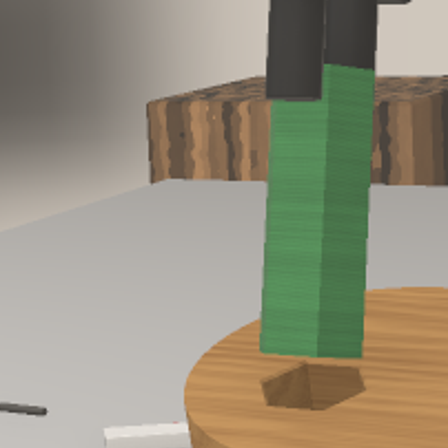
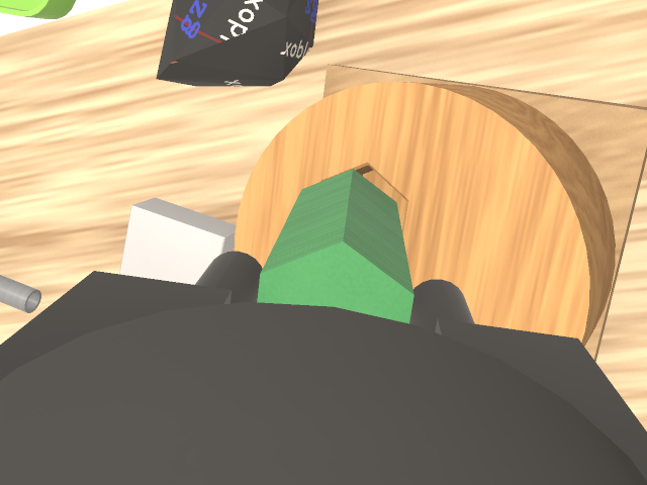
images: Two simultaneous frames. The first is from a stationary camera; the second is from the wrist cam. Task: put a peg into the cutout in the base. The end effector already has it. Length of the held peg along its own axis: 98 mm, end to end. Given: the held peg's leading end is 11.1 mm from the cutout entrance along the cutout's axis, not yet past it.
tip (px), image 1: [310, 355]
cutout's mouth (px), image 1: [313, 384]
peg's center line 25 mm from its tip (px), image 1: [313, 281]
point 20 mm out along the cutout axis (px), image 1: [306, 331]
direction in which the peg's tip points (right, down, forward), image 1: [-0.05, 0.99, -0.10]
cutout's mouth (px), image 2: [359, 217]
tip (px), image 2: [345, 222]
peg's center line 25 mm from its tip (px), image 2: [342, 240]
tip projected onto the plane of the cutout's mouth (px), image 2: [359, 218]
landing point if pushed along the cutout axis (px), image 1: [314, 384]
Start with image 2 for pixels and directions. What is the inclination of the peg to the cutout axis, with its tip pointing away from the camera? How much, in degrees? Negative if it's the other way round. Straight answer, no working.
+22.9
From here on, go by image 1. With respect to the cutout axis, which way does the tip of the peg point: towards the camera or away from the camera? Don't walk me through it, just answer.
towards
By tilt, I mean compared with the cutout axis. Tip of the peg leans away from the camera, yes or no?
No
